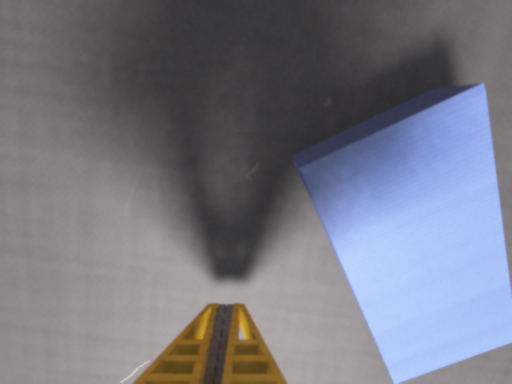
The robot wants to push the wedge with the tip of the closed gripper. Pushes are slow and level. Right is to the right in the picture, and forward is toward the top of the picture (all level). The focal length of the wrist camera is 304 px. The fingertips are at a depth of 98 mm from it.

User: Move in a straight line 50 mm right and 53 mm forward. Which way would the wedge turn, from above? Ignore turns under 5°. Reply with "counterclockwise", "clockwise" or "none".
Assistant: clockwise
